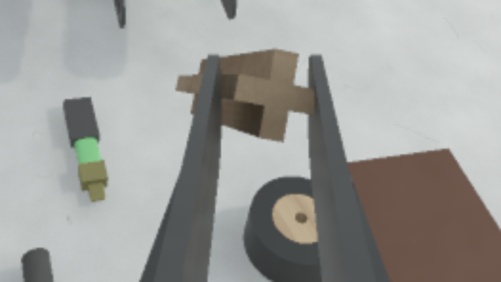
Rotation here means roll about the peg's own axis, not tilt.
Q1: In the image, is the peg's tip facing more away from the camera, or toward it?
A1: Away
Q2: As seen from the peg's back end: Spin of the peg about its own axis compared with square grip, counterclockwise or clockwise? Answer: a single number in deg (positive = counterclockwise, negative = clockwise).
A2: -11
